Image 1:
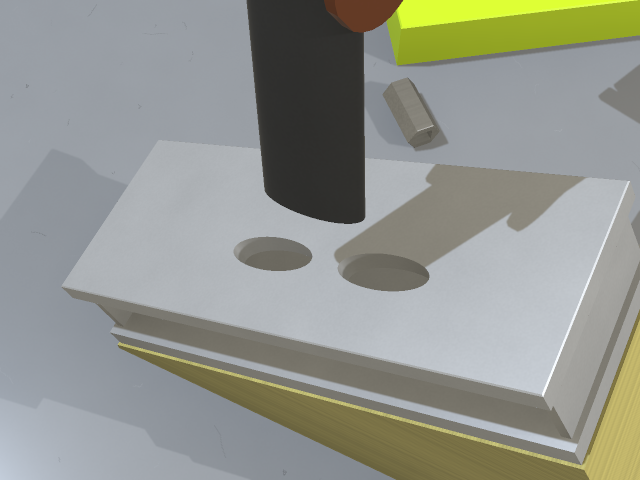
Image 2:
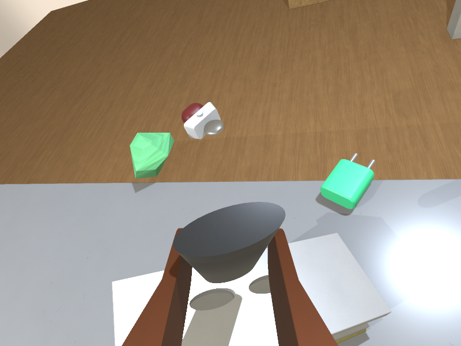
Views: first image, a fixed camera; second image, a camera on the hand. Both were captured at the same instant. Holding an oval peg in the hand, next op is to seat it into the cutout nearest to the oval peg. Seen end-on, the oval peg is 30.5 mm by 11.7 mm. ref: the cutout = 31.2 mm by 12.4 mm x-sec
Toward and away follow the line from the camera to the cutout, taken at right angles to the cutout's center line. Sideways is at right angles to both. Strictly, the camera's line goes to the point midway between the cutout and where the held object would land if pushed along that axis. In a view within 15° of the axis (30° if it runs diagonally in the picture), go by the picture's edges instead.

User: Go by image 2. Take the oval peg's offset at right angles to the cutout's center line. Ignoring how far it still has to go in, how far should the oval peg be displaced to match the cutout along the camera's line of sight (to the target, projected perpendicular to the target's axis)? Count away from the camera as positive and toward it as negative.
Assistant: -4.8 mm

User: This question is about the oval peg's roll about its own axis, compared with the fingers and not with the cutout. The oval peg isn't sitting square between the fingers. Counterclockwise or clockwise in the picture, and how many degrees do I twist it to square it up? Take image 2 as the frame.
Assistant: Clockwise, 18°

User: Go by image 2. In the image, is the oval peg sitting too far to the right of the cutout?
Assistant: Yes

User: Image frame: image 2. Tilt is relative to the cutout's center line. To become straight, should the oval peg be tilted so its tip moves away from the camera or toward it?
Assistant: It should be tilted so its tip moves toward the camera.

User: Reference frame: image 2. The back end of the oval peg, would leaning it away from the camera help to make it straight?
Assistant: Yes

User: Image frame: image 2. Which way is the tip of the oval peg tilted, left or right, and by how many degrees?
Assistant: Right, 3 degrees
